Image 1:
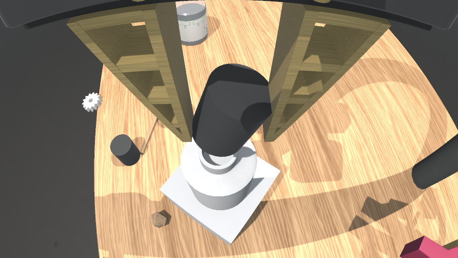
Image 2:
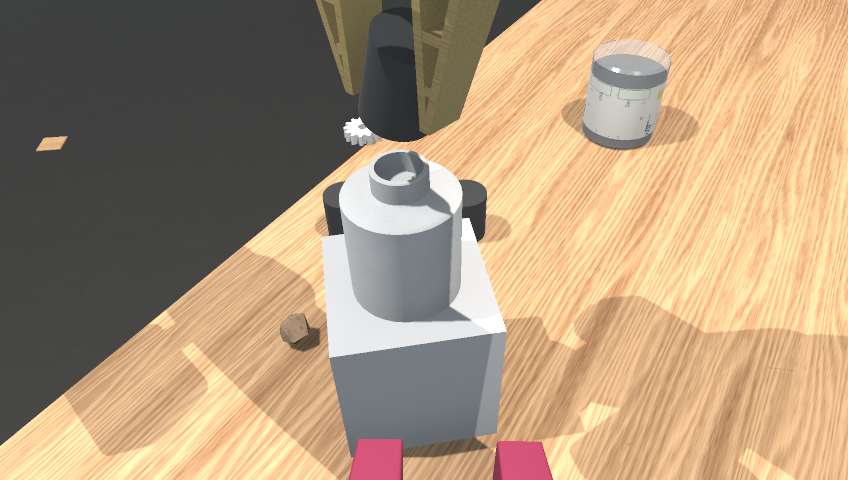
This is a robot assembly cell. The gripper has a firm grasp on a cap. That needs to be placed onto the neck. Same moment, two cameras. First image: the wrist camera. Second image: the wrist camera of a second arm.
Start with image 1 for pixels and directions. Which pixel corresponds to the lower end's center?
[218, 130]

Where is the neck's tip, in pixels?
[218, 150]

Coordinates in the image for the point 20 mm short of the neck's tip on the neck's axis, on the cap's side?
[216, 133]

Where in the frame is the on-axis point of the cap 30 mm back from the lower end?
[241, 93]

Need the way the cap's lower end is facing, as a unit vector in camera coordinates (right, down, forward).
[-0.32, 0.47, 0.83]

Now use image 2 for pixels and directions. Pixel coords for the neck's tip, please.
[398, 166]

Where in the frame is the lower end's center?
[397, 113]

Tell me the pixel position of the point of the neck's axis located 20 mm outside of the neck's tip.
[395, 118]

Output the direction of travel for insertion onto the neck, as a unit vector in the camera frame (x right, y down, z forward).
[0.03, 0.73, 0.68]

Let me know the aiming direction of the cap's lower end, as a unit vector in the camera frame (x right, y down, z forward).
[-0.19, 0.55, 0.81]

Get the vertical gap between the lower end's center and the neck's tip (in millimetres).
22.4 mm

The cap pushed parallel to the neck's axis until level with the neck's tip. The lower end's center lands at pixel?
[400, 167]

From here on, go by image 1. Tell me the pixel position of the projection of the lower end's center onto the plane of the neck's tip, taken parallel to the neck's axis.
[219, 150]

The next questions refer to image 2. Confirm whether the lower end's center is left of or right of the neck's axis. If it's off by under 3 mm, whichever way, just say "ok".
ok

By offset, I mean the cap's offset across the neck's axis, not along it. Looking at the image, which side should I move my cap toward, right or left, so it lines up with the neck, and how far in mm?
Left, 0.7 mm

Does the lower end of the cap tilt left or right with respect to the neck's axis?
Left

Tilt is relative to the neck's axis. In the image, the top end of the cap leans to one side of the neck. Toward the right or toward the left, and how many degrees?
Toward the right, 12°

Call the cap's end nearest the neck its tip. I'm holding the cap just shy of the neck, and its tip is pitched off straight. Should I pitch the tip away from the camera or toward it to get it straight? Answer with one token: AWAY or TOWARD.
TOWARD

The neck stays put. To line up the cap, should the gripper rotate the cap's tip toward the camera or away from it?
Rotate the tip 14° toward the camera.
